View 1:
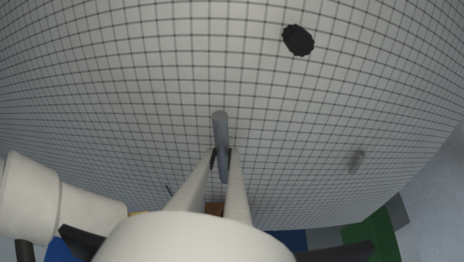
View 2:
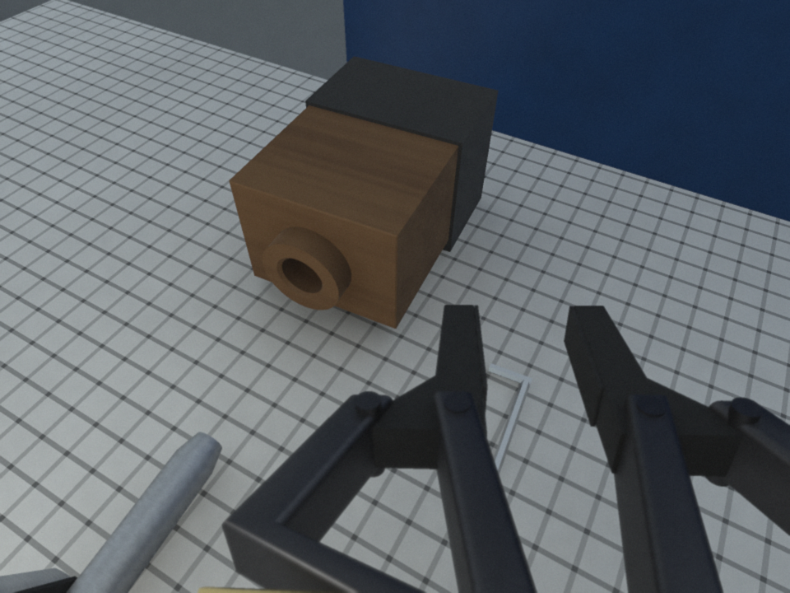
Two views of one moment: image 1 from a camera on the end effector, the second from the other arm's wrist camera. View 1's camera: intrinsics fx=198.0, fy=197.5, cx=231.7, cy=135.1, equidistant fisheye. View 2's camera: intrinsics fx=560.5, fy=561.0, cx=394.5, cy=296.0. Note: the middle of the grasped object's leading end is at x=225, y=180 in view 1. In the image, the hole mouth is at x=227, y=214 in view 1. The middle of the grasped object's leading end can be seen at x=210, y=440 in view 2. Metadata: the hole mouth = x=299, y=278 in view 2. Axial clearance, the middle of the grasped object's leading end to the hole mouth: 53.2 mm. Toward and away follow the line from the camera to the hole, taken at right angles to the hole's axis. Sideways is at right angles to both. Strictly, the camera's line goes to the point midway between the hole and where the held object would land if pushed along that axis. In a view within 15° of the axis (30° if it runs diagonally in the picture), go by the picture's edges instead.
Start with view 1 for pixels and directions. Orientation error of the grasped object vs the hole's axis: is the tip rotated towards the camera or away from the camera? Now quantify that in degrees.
0°

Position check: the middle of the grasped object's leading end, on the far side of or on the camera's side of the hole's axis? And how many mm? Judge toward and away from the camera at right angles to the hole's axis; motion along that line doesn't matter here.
16.0 mm to the far side

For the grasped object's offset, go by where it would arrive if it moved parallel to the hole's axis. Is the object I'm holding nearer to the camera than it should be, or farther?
It's farther than it should be.

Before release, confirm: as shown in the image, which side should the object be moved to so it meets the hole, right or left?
Left

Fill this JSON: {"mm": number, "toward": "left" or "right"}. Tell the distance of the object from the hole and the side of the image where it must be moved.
{"mm": 1.9, "toward": "left"}
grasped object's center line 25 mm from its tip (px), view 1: x=223, y=166
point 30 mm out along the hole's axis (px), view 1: x=225, y=203
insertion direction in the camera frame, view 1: [0.02, 0.71, 0.70]
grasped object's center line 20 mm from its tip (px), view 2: x=163, y=503
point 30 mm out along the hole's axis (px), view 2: x=245, y=347
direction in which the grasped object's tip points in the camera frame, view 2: [0.42, -0.68, 0.59]
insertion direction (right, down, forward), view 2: [0.42, -0.68, 0.59]
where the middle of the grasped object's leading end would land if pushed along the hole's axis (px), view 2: x=306, y=310
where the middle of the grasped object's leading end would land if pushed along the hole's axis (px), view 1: x=227, y=202

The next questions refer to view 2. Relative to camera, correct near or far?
Near

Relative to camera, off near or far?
Far
